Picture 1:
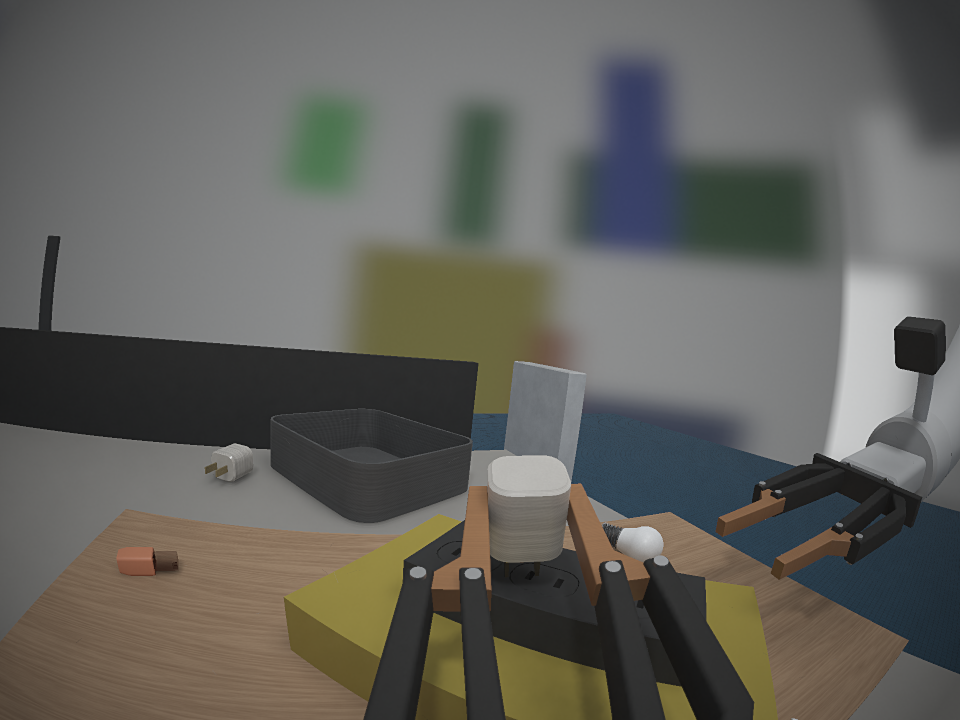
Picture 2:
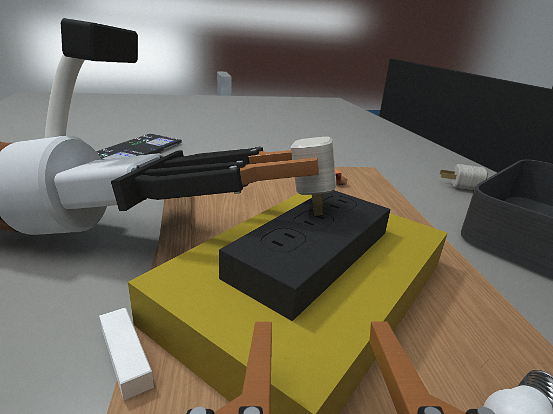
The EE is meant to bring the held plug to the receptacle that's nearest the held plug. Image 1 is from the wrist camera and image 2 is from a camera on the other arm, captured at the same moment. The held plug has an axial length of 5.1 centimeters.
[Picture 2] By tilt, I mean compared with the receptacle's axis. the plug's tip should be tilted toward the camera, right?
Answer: no
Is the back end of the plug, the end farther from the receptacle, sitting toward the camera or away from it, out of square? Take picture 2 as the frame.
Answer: Away from it
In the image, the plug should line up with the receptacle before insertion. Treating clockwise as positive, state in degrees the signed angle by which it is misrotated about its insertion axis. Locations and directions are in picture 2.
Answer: -28°
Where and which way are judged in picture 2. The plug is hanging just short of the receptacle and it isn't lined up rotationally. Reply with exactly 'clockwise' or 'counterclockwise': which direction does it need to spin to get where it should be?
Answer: clockwise
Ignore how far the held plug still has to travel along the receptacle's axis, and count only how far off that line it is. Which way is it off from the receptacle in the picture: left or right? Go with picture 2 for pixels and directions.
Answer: Right
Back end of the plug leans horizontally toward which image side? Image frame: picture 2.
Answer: Left
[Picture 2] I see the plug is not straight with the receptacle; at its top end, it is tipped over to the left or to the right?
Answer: It is tipped to the left.
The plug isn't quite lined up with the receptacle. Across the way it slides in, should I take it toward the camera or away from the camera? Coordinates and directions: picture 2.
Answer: toward
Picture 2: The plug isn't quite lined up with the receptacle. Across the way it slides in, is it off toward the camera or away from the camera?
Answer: away
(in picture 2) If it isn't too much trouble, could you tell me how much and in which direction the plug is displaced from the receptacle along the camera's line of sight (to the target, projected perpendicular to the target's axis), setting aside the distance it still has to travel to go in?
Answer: 10 mm away from the camera
